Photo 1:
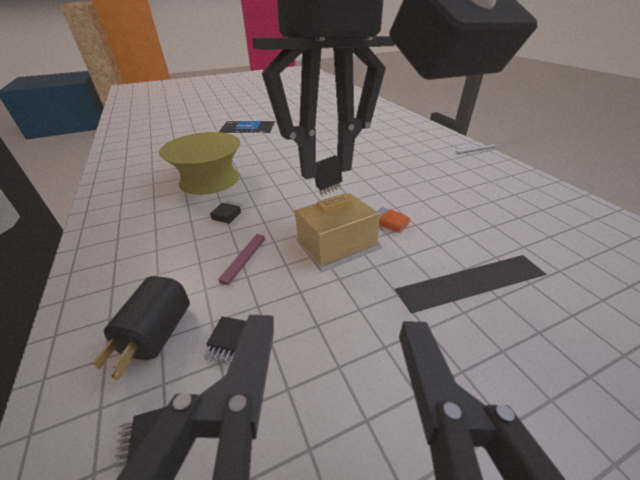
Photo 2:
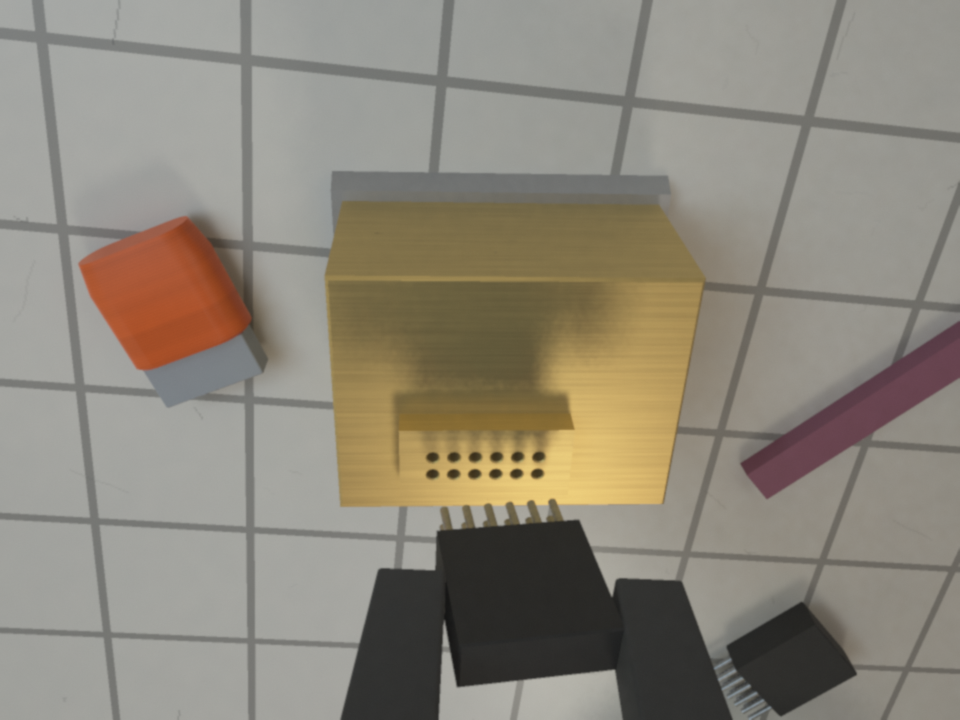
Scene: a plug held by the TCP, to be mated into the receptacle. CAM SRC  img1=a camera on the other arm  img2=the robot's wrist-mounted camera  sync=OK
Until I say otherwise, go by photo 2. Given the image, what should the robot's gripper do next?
Swing the plug's tail end 7.2° left, pivoting on its leading end. Move the plug 1 mm left and 4 mm toward the camera. Then slide it straight in.

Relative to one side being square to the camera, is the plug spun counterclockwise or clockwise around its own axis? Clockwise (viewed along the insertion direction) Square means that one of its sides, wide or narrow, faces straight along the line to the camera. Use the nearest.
clockwise
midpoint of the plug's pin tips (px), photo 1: [330, 191]
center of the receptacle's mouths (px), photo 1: [334, 200]
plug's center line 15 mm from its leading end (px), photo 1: [328, 176]
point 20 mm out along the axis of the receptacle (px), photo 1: [333, 179]
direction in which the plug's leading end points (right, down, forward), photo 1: [0.15, 0.75, 0.64]
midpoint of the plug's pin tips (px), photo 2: [498, 514]
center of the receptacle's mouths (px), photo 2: [485, 466]
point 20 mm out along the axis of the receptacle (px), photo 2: [493, 551]
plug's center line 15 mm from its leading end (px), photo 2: [517, 581]
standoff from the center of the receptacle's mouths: 8 mm
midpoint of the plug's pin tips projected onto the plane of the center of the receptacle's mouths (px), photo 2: [494, 482]
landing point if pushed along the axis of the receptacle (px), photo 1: [330, 199]
